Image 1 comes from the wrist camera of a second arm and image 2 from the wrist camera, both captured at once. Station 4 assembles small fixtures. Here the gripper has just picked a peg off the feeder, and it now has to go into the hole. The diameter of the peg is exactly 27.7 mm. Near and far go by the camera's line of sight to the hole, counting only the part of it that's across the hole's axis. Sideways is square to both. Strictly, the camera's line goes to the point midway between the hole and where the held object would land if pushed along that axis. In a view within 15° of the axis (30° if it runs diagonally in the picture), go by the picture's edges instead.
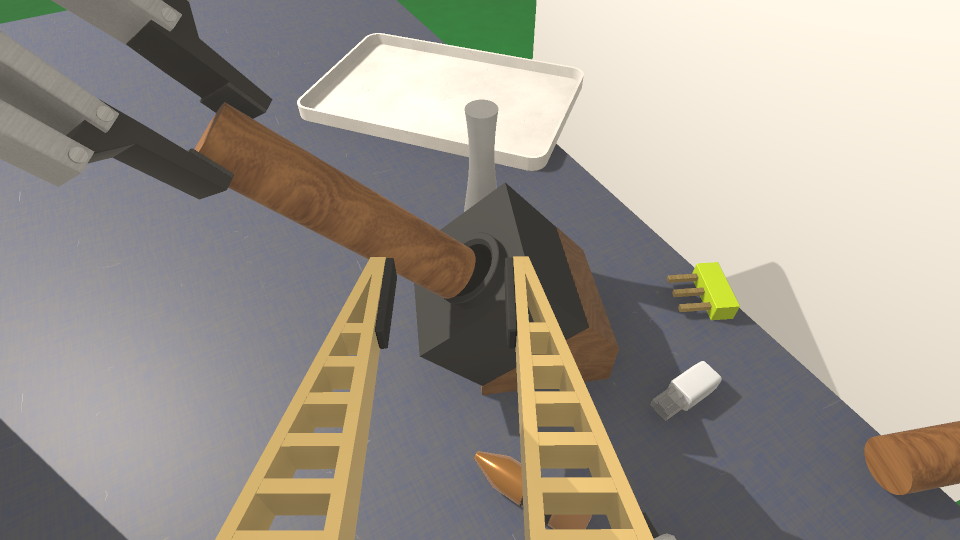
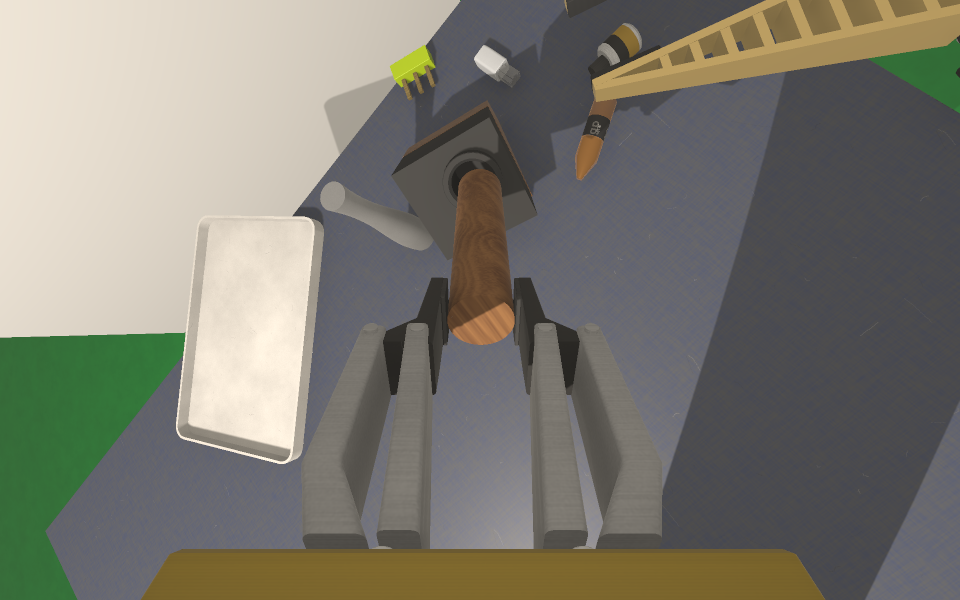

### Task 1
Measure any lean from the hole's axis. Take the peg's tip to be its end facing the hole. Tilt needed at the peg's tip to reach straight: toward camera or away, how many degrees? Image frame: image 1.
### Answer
Away, 6°

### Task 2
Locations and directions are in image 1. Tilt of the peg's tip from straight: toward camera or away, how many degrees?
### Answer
Toward, 6°

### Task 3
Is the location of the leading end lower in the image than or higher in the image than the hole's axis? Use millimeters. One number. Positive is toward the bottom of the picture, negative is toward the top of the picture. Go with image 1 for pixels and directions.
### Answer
+5

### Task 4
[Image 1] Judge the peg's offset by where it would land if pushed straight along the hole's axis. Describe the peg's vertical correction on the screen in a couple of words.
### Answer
Move it up

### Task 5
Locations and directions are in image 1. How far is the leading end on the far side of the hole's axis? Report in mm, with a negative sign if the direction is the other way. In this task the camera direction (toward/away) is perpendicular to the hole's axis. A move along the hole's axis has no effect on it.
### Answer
0

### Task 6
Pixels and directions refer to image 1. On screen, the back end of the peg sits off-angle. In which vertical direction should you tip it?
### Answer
Up

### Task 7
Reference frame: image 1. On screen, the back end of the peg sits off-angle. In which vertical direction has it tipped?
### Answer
Down
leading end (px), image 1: (456, 272)
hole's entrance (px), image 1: (467, 266)
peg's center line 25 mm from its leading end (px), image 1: (416, 250)
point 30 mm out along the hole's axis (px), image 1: (424, 238)
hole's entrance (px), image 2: (472, 183)
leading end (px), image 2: (479, 189)
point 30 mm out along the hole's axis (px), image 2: (472, 199)
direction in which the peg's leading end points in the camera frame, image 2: [0.00, -0.65, 0.76]
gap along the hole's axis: 3 mm
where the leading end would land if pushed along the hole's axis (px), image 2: (479, 188)
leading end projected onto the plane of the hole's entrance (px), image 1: (460, 275)
